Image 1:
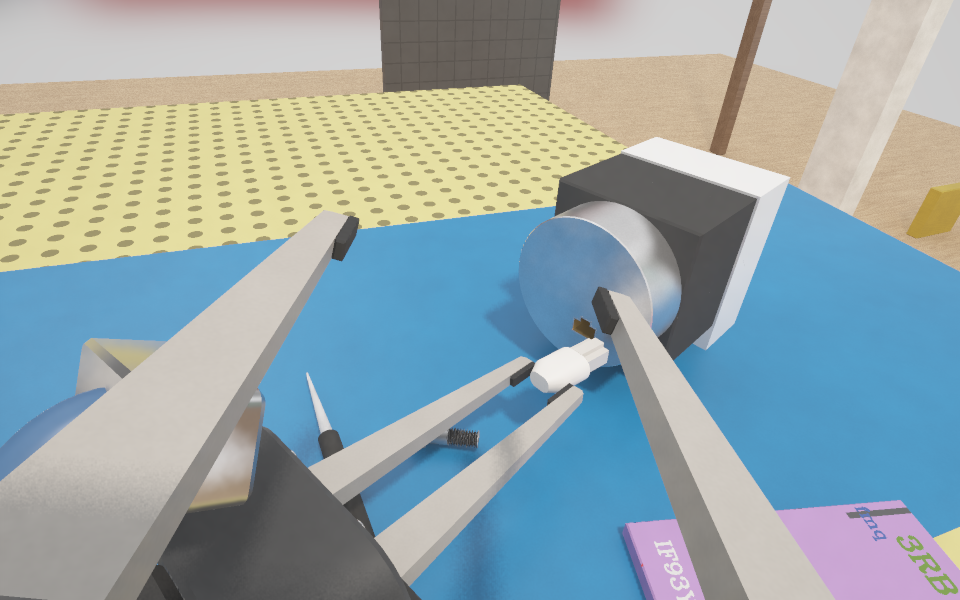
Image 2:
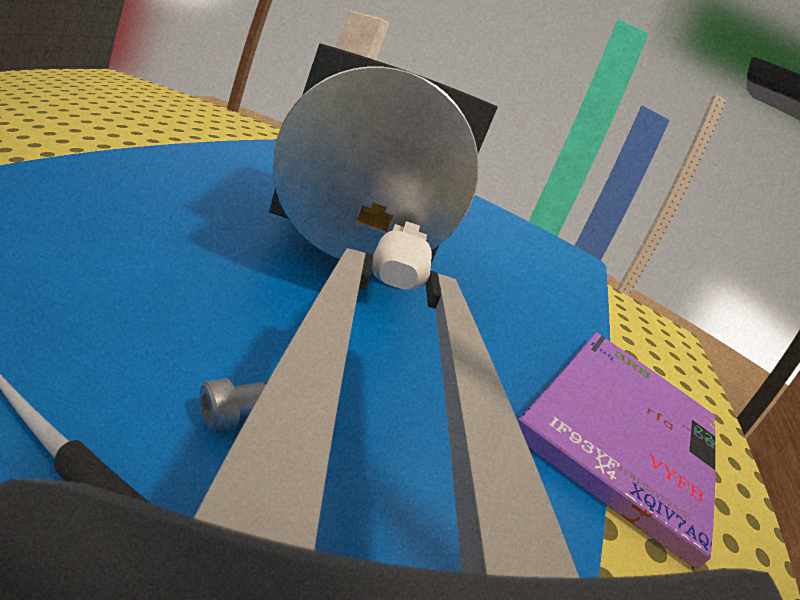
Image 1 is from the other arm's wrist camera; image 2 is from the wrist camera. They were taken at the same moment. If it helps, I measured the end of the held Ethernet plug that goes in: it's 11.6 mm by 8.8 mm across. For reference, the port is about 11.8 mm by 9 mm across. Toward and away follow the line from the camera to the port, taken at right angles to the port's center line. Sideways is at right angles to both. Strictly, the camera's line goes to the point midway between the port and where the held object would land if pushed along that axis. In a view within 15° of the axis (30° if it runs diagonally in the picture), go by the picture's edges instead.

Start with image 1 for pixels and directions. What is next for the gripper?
Swing the held Ethernet plug's back end 6° toward the bottom of the picture, pivoting on its tip. Roll it 3° clockwise, as seen from its back end. Shift the held Ethernet plug 1.11 cm toward the top of the picture and 0.65 cm to the far side. Then guide it straight in.
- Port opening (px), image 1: (583, 329)
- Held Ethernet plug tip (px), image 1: (598, 350)
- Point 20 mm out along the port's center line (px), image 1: (557, 348)
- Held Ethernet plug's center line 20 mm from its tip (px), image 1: (567, 366)
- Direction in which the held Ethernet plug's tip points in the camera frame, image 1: [0.77, -0.30, 0.57]
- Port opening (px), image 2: (374, 218)
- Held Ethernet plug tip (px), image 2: (408, 237)
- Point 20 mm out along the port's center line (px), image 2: (371, 237)
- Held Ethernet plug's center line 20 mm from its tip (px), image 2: (403, 255)
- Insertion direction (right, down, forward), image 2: [0.01, -0.47, 0.88]
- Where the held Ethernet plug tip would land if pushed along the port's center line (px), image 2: (408, 231)
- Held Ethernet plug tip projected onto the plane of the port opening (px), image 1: (606, 343)
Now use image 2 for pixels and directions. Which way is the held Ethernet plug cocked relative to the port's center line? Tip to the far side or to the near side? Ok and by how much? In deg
4° to the far side
